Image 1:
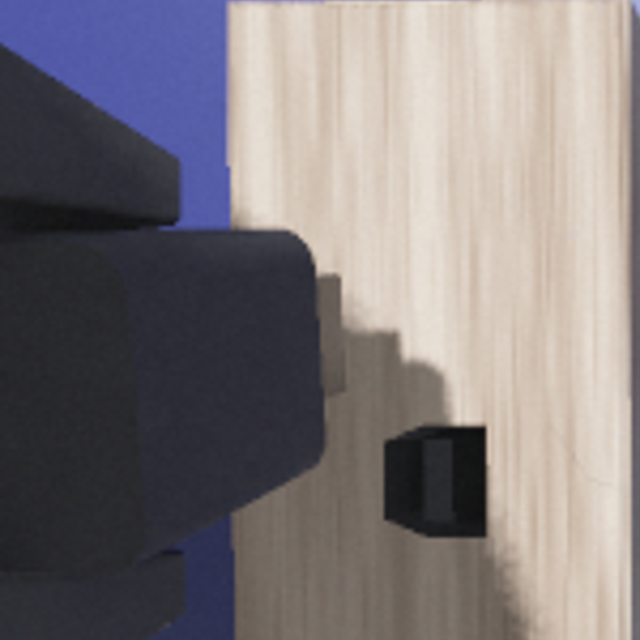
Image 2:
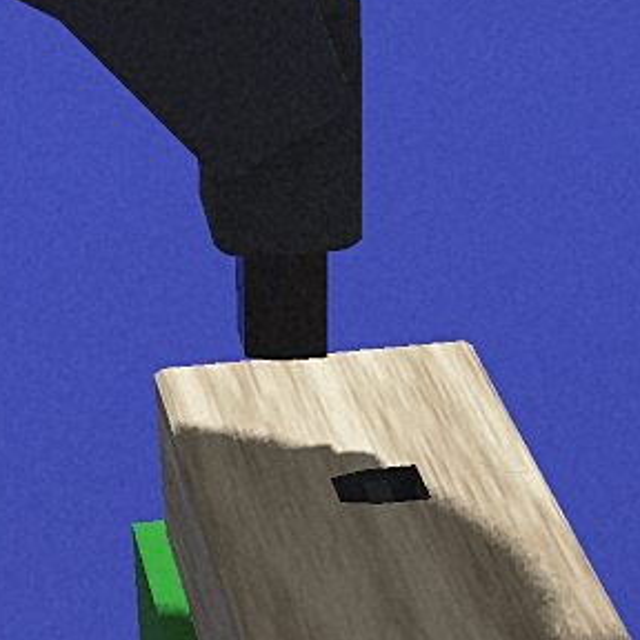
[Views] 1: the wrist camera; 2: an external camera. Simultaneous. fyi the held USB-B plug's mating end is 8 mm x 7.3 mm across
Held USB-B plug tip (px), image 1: (291, 332)
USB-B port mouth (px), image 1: (435, 480)
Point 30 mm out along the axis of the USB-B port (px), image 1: (269, 519)
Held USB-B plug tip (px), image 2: (281, 341)
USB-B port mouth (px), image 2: (379, 485)
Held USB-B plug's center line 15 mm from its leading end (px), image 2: (279, 189)
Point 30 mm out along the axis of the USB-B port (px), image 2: (364, 159)
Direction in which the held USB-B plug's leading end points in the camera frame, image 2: [-0.02, 0.84, 0.55]
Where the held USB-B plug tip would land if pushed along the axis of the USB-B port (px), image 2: (287, 450)
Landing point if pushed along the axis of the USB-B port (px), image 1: (347, 337)
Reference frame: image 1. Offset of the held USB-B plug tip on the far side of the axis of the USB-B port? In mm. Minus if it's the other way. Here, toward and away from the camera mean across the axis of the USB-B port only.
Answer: 6.2
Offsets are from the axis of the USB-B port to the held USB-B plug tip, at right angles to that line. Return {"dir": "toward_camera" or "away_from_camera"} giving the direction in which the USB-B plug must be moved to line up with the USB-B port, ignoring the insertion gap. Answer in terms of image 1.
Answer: {"dir": "toward_camera"}
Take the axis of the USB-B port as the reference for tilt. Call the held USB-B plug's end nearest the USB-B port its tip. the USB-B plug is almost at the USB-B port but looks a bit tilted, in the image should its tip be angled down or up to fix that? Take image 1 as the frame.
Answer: its tip should be angled down.
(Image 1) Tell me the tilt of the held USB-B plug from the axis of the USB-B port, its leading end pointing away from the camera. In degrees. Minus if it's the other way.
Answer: 1
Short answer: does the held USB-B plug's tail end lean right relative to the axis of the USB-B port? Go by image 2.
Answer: Yes
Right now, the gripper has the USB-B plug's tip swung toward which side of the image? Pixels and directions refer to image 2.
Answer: Left
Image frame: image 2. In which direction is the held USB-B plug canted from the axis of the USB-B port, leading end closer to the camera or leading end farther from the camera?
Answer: Farther
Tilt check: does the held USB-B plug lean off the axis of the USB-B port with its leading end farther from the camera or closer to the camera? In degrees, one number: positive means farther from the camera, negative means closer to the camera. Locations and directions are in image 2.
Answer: 8
